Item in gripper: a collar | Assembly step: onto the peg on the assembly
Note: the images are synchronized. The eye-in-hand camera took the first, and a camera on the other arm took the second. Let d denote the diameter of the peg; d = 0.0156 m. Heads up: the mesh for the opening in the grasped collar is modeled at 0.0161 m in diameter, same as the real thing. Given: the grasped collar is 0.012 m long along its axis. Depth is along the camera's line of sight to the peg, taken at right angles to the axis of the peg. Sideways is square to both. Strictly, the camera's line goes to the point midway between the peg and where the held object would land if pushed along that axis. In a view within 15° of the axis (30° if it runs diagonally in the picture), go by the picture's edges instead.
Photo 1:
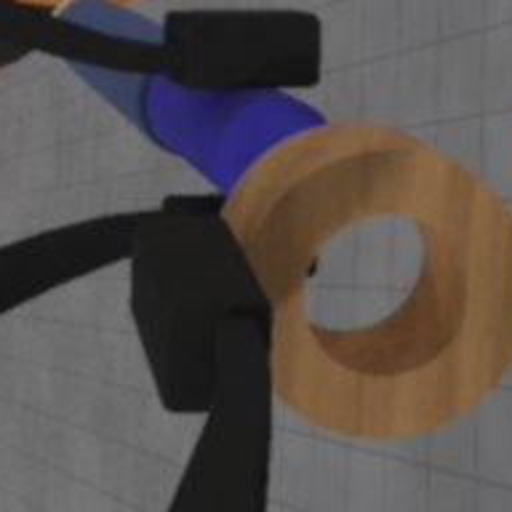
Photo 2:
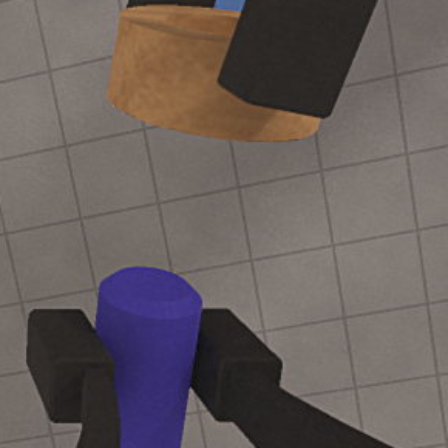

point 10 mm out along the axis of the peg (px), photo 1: [305, 176]
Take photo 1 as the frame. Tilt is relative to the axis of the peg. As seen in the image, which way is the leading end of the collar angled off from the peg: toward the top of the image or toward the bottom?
top
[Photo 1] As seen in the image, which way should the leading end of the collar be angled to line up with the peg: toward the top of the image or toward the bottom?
bottom
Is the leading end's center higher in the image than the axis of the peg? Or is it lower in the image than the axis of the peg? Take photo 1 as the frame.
lower
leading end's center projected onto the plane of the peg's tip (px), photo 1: [270, 197]
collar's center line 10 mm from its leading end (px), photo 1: [377, 287]
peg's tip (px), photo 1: [281, 160]
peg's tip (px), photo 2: [151, 283]
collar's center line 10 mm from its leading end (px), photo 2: [222, 42]
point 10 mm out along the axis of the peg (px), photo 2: [158, 224]
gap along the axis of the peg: 28.7 mm
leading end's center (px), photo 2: [207, 109]
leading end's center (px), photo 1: [346, 255]
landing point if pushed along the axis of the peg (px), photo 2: [182, 287]
